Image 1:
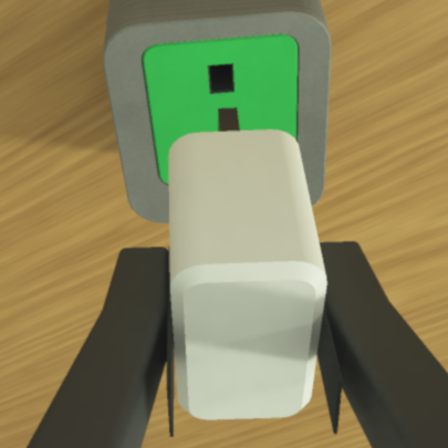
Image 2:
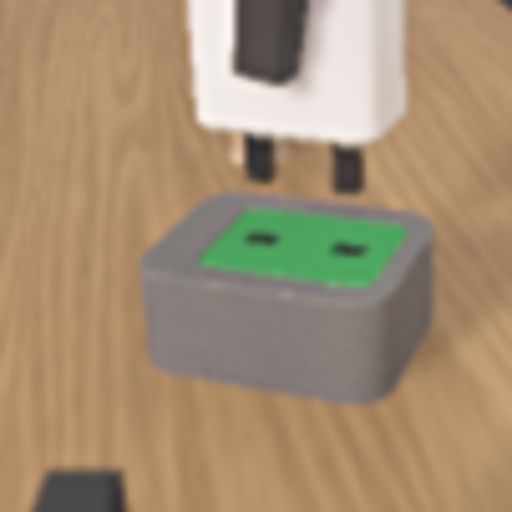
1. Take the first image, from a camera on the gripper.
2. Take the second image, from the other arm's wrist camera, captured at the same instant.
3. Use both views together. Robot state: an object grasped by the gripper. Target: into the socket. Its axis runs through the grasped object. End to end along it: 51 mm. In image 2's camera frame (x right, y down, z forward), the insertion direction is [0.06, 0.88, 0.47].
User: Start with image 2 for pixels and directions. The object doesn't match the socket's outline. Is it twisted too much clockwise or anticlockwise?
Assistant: clockwise
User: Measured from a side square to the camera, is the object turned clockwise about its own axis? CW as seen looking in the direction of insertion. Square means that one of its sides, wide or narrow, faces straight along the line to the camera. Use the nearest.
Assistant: yes
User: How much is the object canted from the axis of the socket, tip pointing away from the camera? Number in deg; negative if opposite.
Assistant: 1
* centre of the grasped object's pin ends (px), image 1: [227, 157]
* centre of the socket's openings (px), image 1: [223, 116]
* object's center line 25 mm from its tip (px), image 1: [235, 241]
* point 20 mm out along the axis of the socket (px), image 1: [228, 174]
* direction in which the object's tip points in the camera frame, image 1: [-0.01, -0.65, 0.76]
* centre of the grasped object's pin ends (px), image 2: [304, 186]
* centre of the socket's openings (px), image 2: [304, 244]
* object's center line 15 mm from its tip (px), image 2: [301, 124]
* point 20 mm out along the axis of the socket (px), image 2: [301, 164]
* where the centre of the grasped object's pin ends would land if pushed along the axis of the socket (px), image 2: [306, 244]
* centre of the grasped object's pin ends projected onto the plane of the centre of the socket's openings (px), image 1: [223, 115]
